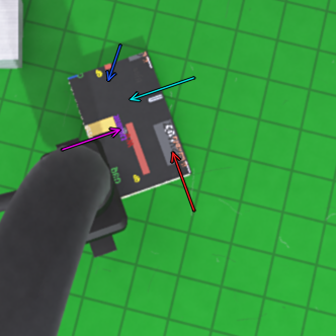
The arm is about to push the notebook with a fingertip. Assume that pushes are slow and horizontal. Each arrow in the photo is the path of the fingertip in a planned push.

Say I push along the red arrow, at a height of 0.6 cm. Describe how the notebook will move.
It slides, and turns counterclockwise by about 10° (seen from above).
